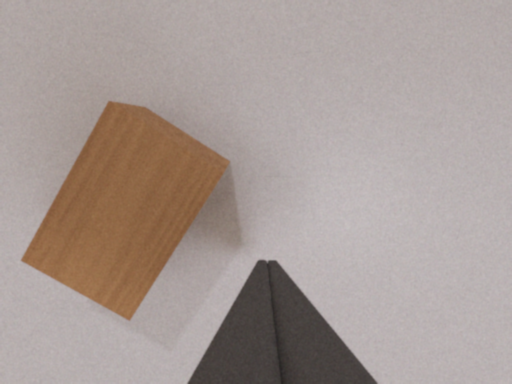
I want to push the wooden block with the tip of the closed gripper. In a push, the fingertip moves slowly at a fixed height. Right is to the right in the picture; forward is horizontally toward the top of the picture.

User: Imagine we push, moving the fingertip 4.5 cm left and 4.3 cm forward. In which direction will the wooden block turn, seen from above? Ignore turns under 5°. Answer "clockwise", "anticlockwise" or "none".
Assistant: anticlockwise

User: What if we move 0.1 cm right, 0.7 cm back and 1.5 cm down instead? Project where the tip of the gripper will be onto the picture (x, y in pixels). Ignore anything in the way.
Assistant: [267, 276]

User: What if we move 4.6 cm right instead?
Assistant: [376, 276]

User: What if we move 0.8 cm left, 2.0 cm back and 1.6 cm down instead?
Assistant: [247, 300]

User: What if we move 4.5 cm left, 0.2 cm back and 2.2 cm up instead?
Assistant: [141, 309]

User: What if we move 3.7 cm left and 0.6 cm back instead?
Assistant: [177, 291]

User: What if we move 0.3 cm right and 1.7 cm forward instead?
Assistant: [273, 238]
